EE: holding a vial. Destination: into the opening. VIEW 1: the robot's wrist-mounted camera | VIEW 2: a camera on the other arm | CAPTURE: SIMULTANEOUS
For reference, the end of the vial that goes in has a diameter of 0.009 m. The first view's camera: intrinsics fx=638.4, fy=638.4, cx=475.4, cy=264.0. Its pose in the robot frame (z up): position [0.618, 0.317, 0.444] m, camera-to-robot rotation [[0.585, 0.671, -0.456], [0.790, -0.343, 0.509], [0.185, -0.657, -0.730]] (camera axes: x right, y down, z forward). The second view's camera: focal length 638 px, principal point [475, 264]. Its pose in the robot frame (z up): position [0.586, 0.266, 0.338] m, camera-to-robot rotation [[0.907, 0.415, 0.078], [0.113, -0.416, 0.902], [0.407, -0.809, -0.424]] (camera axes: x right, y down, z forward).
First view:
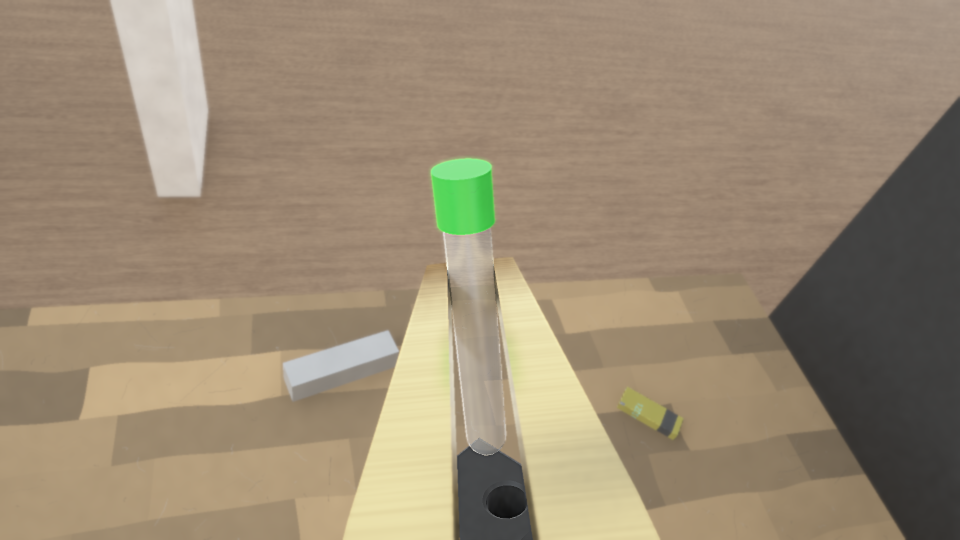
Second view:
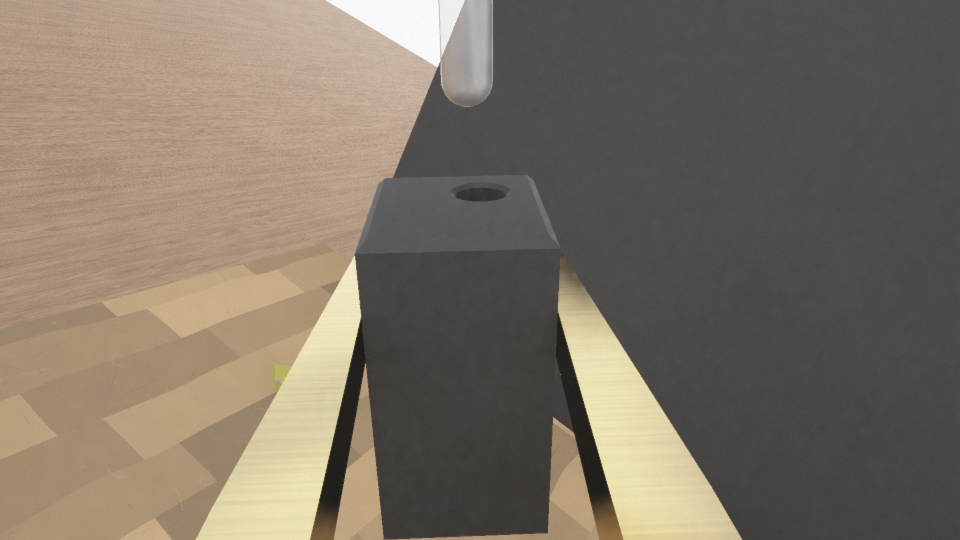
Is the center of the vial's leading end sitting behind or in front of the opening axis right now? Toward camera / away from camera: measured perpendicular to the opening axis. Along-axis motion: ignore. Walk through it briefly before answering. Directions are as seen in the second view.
The second view: tip at [467, 105], opening at [480, 191]
The first view: tip at [487, 449], opening at [506, 499]
Let g be the gap along the axis, d the offset away from the second view's camera, and s the offset to the right in the second view
s ≈ -2.1 mm
In the second view it looks 14.9 mm out along the axis: 0.95 g + 0.31 d = 14.9
In the first view it looks -3.3 mm across the axis (right is positive): 0.73 d + 0.69 s = -3.3
Solving: g = 16.5 mm, d = -2.5 mm
Final answer: In front
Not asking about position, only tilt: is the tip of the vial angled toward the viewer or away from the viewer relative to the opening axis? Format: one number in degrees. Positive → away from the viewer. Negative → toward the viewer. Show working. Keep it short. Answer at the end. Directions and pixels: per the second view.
If it were straight, the vial would be seen about 79° from end-on
It's seen about 79° from end-on
Its tail end leans 79 - 79 = 0°
Final answer: 0
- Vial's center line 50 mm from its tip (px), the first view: [468, 251]
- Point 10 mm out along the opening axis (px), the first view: [504, 468]
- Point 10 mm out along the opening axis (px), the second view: [479, 139]
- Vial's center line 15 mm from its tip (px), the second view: [465, 13]
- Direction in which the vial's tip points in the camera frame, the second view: [0.01, 0.91, 0.42]
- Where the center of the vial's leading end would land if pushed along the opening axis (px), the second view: [469, 196]
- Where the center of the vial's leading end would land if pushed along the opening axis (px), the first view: [492, 500]
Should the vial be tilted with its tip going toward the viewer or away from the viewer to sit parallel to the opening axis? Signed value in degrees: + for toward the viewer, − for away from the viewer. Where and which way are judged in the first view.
0
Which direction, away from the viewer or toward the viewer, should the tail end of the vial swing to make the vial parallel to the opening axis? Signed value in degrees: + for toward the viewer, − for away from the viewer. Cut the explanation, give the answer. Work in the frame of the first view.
0
